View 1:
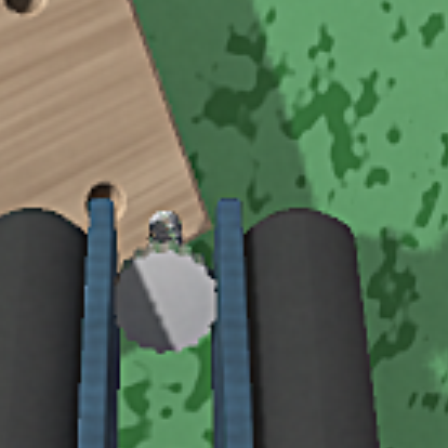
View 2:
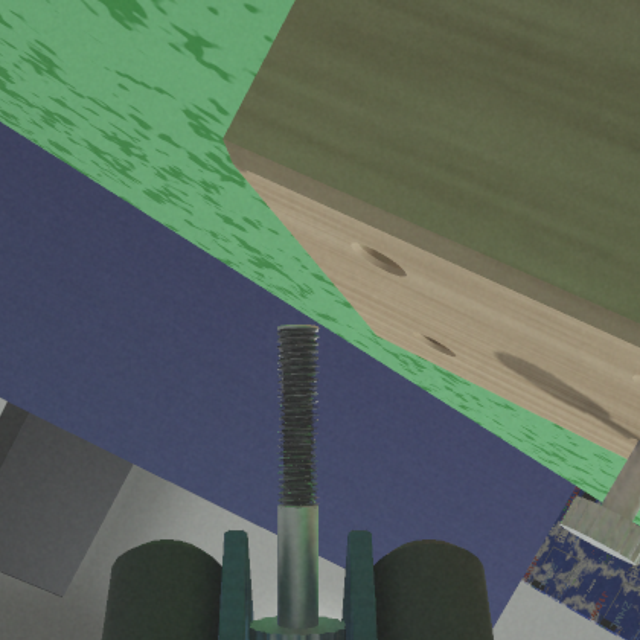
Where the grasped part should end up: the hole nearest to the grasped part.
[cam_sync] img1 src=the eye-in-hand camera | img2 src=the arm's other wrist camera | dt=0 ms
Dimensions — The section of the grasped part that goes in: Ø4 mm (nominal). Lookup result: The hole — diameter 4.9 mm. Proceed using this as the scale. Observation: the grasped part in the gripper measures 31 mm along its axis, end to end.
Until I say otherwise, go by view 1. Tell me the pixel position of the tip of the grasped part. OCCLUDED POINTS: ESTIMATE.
(165, 225)
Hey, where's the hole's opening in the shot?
(106, 203)
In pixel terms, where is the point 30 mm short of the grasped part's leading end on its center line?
(165, 298)
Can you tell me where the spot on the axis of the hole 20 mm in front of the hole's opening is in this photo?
(185, 236)
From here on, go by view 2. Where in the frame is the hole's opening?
(378, 260)
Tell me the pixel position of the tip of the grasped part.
(297, 326)
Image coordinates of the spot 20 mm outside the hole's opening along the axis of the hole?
(274, 450)
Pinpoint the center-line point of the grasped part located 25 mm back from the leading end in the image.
(297, 596)
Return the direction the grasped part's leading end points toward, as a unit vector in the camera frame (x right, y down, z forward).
[0.00, -0.99, -0.12]
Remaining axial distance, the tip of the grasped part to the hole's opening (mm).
9 mm
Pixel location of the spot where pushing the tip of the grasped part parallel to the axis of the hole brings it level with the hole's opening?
(346, 237)
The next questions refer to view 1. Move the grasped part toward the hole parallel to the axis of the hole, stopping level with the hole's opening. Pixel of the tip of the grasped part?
(131, 211)
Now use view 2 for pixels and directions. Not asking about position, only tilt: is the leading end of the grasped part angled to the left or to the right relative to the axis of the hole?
left
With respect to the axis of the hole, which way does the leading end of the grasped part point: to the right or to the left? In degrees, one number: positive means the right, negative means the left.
-29
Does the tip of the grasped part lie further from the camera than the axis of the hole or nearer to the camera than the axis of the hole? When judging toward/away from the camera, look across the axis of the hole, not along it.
nearer
